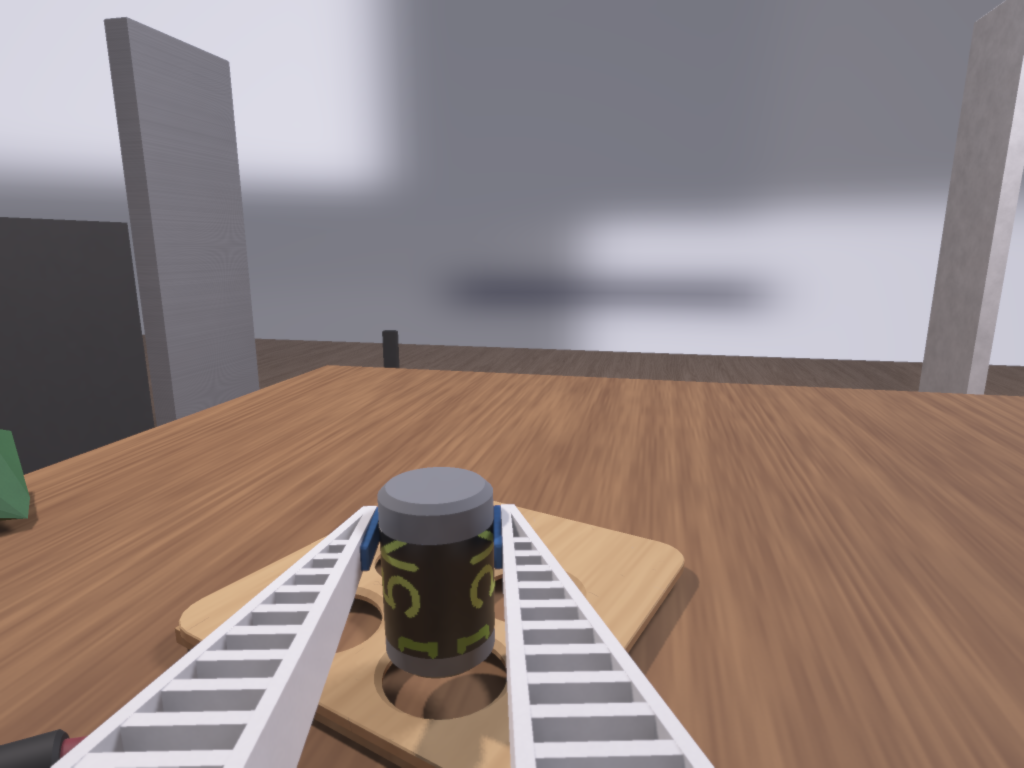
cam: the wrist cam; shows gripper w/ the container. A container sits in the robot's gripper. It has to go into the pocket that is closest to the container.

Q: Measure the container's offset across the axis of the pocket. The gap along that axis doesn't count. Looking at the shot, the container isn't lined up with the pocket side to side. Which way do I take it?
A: Right

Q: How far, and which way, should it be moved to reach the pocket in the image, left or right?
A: 1 mm right
